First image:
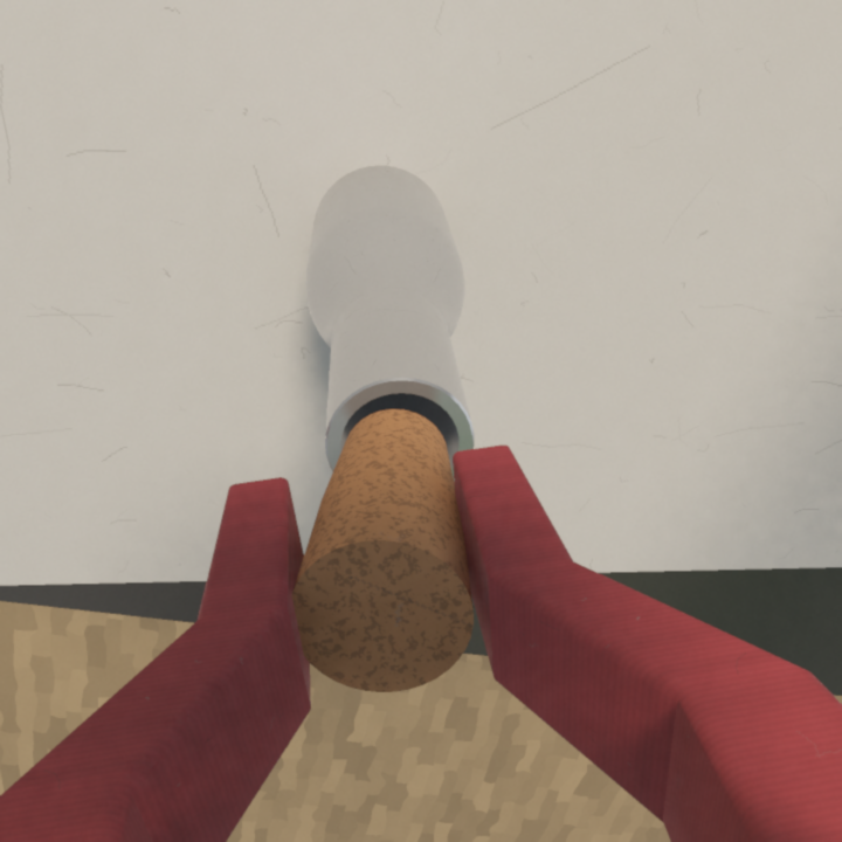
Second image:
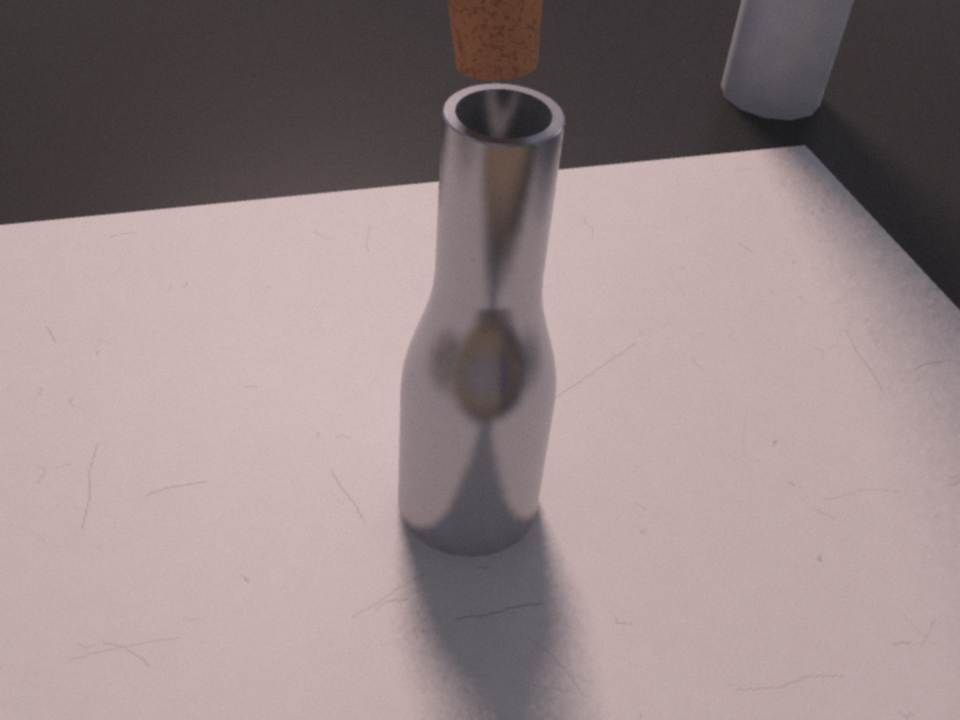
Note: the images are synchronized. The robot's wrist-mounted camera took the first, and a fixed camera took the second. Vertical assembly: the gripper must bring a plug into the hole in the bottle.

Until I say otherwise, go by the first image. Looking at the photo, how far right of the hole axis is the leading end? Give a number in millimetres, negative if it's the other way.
-1

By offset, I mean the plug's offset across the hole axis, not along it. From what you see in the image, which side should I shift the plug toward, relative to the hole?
The right

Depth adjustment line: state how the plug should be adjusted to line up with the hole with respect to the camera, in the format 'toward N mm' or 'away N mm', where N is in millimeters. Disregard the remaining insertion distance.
away 4 mm

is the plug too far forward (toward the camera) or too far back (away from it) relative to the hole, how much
too far forward, 4 mm

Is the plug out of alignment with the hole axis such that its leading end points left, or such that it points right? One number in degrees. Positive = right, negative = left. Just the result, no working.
+4

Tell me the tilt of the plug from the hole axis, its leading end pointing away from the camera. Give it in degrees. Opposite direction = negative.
+6

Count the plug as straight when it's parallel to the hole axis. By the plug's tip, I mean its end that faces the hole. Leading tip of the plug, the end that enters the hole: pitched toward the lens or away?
Away
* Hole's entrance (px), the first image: (400, 445)
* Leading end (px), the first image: (395, 457)
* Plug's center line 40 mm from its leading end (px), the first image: (382, 601)
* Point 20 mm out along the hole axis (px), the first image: (406, 510)
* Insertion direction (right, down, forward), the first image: [-0.07, -0.49, 0.87]
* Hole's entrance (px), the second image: (503, 112)
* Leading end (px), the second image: (497, 63)
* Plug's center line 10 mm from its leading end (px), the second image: (495, 17)
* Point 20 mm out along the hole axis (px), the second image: (512, 25)
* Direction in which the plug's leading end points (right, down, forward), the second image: [0.04, 0.78, 0.63]
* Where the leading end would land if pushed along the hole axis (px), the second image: (493, 105)
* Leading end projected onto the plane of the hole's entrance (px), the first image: (393, 428)
